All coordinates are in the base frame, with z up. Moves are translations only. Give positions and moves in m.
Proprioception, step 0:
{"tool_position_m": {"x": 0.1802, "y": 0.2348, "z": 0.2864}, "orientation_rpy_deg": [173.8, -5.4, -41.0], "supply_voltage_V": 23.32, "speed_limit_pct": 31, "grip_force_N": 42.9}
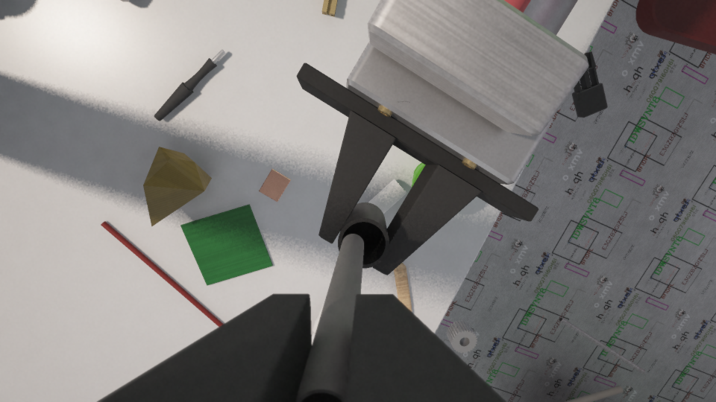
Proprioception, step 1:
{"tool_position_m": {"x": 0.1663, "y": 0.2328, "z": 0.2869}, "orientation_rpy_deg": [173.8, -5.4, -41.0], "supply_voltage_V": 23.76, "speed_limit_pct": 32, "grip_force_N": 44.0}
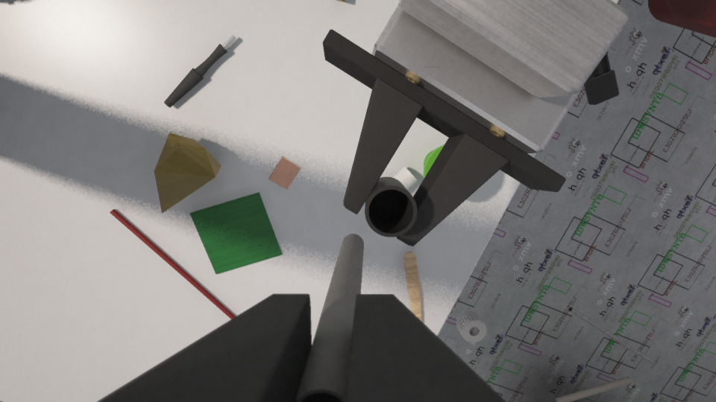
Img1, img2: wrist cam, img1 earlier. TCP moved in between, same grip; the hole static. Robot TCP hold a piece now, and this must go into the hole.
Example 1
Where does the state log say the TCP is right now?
{"x": 0.1663, "y": 0.2328, "z": 0.2869}
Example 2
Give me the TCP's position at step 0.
{"x": 0.1802, "y": 0.2348, "z": 0.2864}
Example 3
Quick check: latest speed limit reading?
32%
